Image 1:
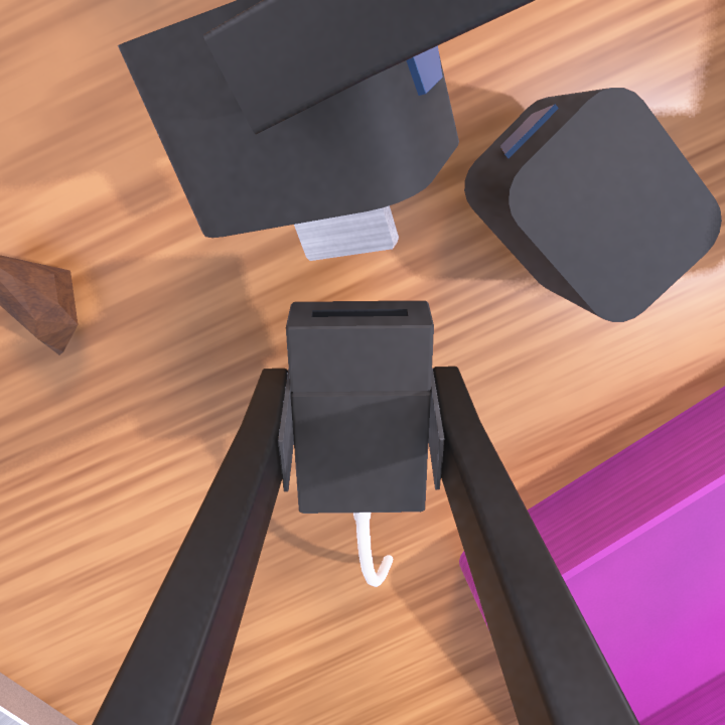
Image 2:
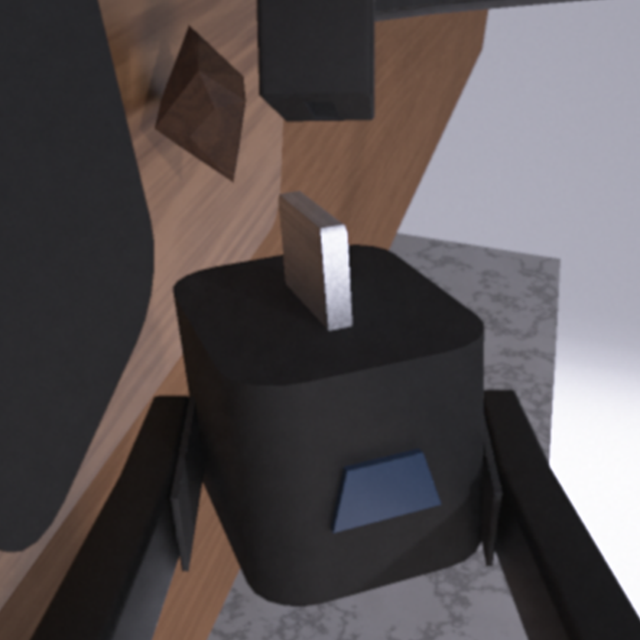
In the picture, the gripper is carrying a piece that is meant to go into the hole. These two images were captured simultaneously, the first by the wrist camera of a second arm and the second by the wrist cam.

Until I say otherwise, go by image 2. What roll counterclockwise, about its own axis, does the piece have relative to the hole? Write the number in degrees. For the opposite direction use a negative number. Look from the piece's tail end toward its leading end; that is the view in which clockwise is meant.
-22

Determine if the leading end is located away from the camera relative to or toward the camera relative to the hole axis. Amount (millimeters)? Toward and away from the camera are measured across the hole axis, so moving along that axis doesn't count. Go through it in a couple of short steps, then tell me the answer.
Image 2: leading end at (309, 208), hole at (323, 110)
Image 1: leading end at (352, 251), hole at (359, 312)
Let g be the gap along the axis, d the offset away from image 2's camera, and s the offset to the right in image 2
s ≈ -1.9 mm
In image 2 it looks 11.9 mm out along the axis: 0.99 g + 0.1 d = 11.9
In image 1 it looks -1.2 mm across the axis (right is positive): -1.0 d - 0.07 s = -1.2
Solving: g = 11.9 mm, d = 1.3 mm
Final answer: Away, 1.3 mm

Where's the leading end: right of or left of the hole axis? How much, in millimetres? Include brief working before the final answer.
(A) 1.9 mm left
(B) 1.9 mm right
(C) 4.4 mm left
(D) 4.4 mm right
Leading end at (309, 208), hole at (323, 110)
Gap along the axis ≈ 11.8 mm
Pushed straight in, it lands at (307, 112)
Its miss has a component of 15.4 px left
Scale that way ≈ 8.01 px/mm
Offset = 15.4 / 8.01 = 1.9 mm
Final answer: A

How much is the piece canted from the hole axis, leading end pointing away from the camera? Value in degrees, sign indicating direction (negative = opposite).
-17

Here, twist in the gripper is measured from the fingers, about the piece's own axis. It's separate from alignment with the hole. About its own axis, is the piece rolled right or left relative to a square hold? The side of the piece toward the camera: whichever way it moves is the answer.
Right

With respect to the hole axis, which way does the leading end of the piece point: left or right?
Left

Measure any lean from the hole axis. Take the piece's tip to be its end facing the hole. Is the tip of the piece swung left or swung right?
It's swung left.
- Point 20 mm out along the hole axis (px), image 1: (358, 212)
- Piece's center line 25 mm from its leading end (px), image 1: (308, 119)
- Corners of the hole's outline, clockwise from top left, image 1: (312, 310), (407, 308), (408, 316), (311, 317)
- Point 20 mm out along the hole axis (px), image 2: (325, 273)
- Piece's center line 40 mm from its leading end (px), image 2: (330, 472)
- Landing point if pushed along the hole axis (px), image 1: (353, 308)

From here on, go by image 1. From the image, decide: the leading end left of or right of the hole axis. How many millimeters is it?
Left, 1.2 mm
